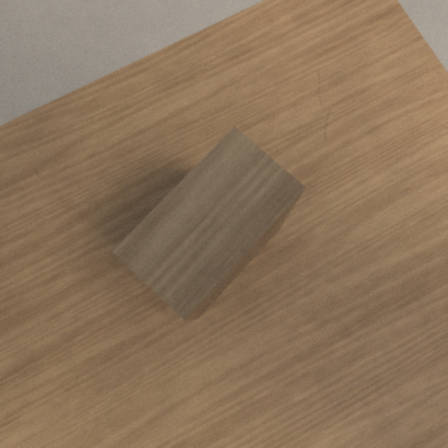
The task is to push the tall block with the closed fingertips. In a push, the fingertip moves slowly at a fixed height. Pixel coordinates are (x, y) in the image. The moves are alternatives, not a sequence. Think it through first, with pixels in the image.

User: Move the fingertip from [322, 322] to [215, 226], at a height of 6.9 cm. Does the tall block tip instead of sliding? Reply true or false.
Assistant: Center of mass: [213, 237]
The push is 6.9 cm up, and the edge of the base is 1.7 cm past the center of mass.
Tipping takes table friction over about 0.2, and most tables have more.
Answer: true

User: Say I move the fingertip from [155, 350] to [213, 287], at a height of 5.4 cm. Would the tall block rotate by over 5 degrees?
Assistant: Center of mass: [213, 237]
Looking along the push, its line passes 1.6 cm right of the center of mass.
Pushing on the right turns it counterclockwise.
Answer: Yes
